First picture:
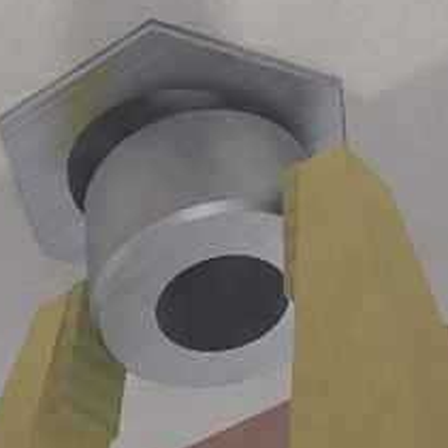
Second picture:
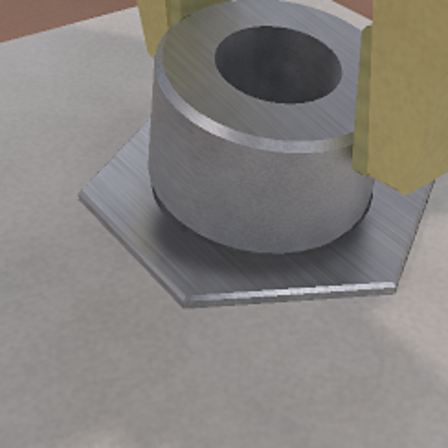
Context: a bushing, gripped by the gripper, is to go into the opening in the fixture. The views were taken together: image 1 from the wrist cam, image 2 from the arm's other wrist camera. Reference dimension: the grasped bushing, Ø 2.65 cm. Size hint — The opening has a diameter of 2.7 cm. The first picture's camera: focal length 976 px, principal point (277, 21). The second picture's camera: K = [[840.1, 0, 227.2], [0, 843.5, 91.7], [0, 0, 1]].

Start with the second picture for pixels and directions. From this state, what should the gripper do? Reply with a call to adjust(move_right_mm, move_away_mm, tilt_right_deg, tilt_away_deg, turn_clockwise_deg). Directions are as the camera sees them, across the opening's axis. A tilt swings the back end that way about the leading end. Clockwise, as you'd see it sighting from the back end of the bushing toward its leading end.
adjust(0.3, 2.1, -5, 8, 0)
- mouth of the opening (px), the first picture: (184, 178)
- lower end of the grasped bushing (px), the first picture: (202, 203)
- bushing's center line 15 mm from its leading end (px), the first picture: (223, 303)
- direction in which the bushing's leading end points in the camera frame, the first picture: [-0.21, -0.52, 0.83]
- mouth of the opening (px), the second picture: (261, 180)
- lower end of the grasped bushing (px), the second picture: (260, 165)
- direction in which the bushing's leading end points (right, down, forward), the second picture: [-0.10, 0.78, 0.62]
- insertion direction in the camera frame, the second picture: [-0.03, 0.87, 0.50]
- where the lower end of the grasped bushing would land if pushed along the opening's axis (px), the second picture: (258, 191)
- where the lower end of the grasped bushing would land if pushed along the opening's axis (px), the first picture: (202, 180)
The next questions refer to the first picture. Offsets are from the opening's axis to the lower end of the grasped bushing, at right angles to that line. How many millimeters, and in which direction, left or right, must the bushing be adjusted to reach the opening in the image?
2.1 mm, left
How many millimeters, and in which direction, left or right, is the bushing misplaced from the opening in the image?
2.1 mm, right
